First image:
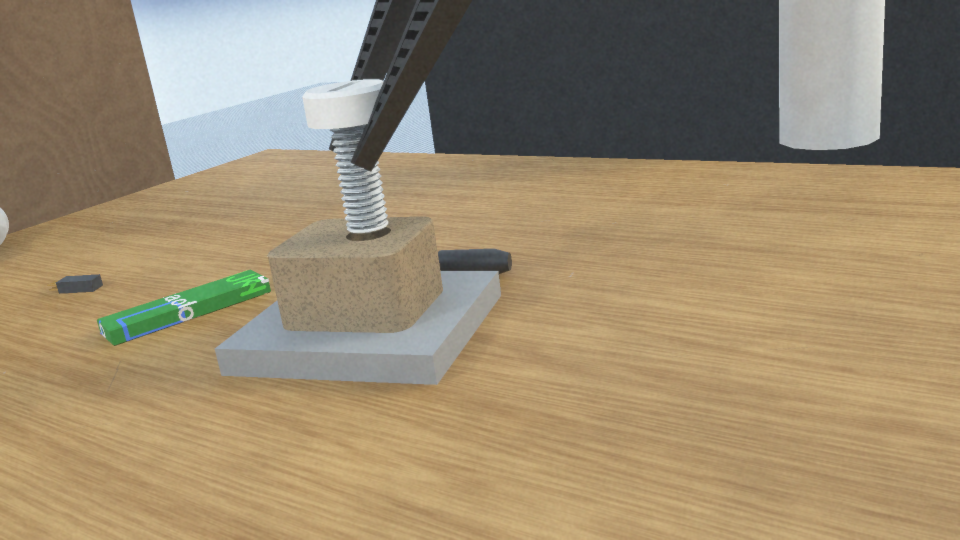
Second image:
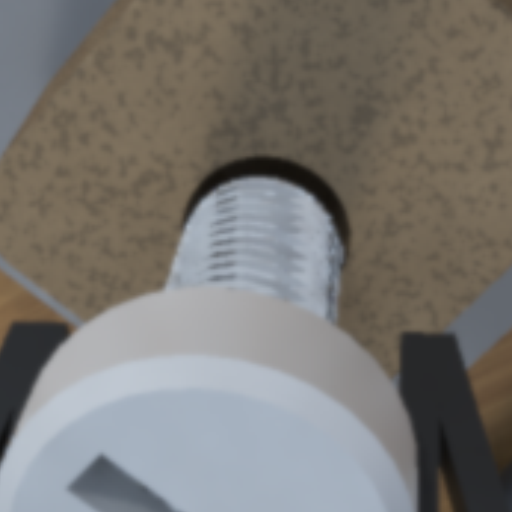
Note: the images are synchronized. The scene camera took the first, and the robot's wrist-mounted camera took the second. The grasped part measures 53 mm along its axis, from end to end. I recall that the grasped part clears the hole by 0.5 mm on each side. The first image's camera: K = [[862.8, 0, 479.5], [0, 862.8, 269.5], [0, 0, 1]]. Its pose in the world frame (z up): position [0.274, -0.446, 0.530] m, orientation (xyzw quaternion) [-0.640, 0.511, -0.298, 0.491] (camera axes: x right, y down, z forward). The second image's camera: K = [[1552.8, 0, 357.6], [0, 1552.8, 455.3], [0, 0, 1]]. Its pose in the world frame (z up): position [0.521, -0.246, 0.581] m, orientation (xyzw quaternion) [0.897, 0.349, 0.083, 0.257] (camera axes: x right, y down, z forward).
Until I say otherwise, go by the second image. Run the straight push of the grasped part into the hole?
Yes. It's lined up and straight, so guide it straight in.
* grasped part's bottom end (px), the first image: x=368, y=227
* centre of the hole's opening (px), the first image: x=368, y=233
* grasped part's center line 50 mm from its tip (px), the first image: x=345, y=93
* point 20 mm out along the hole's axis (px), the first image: x=359, y=182
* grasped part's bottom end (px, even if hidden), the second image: x=262, y=249
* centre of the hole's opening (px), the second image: x=266, y=236
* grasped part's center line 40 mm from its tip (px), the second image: x=220, y=462
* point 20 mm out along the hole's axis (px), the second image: x=248, y=325
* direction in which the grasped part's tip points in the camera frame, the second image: [0.03, -0.52, 0.85]
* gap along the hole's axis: 2.5 mm
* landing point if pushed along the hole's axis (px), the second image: x=264, y=238
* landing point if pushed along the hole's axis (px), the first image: x=369, y=233
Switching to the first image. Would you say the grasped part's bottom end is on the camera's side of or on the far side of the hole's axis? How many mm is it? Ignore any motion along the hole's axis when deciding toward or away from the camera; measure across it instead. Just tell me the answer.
camera's side, 0.1 mm
